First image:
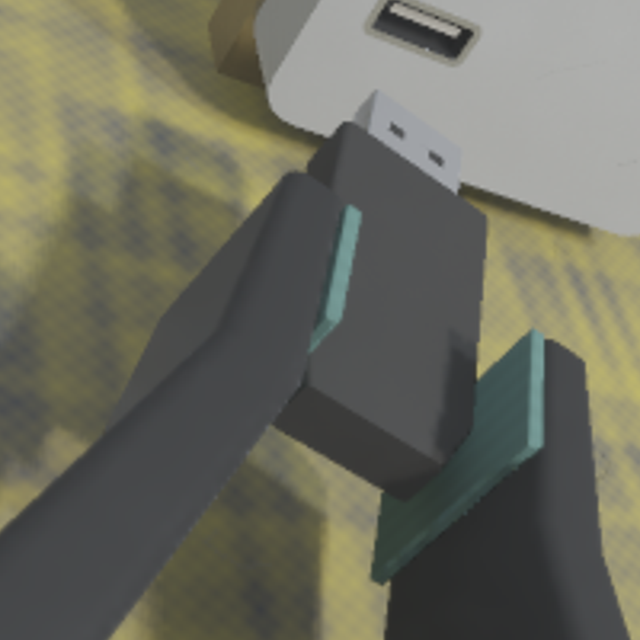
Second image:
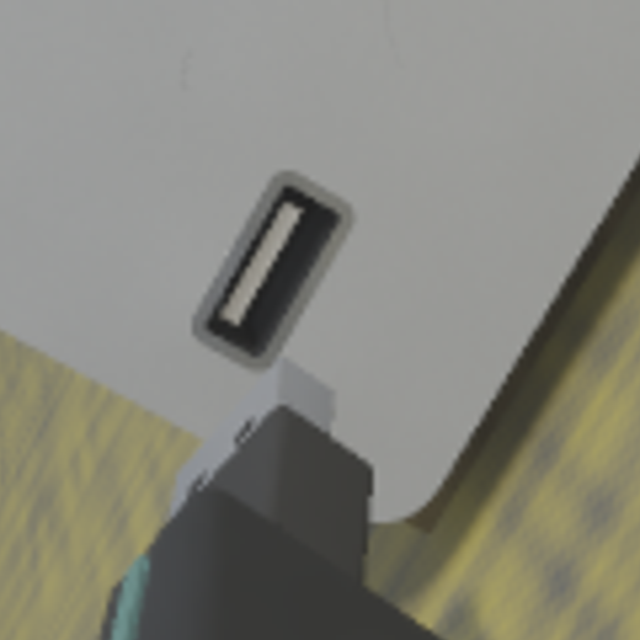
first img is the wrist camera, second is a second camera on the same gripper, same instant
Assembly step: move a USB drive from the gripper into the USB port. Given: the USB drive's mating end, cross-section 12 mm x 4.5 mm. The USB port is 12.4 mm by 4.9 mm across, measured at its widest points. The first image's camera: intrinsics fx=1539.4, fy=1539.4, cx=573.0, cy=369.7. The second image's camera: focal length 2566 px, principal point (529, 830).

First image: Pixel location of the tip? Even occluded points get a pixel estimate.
(408, 131)
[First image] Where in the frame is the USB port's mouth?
(423, 29)
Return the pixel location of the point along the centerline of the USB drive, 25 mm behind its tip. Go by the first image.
(387, 261)
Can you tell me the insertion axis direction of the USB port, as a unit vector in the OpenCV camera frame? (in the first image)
[-0.26, -0.74, 0.63]
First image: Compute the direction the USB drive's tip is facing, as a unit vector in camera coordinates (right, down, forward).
[0.00, -0.63, 0.77]
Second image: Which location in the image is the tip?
(255, 432)
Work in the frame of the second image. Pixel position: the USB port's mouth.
(272, 272)
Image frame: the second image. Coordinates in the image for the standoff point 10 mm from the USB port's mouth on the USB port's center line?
(283, 301)
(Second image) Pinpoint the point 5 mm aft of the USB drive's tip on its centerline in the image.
(249, 472)
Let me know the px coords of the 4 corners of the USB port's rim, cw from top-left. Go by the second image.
(285, 181), (343, 215), (259, 360), (202, 328)
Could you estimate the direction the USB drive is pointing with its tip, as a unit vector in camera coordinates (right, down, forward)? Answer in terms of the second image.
[0.00, -0.63, 0.77]
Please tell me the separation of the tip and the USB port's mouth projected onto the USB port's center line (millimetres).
22.2
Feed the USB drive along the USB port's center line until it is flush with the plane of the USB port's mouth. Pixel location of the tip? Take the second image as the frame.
(233, 355)
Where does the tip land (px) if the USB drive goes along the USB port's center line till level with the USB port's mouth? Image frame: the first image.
(373, 13)
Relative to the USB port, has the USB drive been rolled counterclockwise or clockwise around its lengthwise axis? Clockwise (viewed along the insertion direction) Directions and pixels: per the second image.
Clockwise
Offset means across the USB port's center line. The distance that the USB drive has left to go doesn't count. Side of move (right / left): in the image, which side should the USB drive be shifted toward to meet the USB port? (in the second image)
Right
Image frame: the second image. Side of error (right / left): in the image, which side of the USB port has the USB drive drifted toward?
Left
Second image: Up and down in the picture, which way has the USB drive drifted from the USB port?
Down
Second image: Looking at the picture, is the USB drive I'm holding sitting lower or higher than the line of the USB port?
lower
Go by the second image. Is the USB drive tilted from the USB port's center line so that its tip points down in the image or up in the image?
Up
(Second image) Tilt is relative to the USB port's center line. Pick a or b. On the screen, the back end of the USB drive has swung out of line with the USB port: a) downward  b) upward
a
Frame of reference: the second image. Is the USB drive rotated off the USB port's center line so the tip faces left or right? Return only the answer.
Right
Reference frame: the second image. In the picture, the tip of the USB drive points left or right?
right
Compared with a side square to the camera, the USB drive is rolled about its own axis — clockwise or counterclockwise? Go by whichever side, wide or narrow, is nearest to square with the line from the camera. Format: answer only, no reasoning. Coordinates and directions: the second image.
Clockwise
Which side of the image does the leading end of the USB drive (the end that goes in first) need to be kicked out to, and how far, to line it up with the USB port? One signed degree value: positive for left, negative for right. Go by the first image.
13°
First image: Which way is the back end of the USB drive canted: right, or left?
It's canted left.
